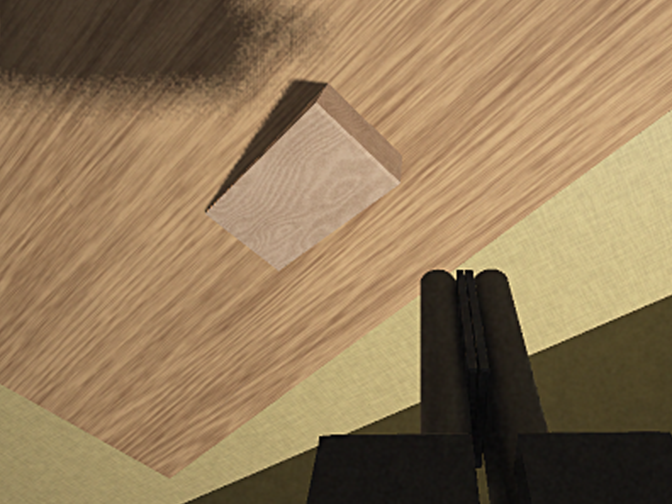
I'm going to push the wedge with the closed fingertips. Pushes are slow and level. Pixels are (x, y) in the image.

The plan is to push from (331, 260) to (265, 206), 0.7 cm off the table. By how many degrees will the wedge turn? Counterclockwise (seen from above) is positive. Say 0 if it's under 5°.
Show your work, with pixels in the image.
In the image, it goes mostly left.
The center of mass is at (315, 175). Projected to the push's height, it's at (317, 171).
The push's line passes below the center of mass.
Pushing left, below the center of mass, turns it clockwise.
Answer: -37
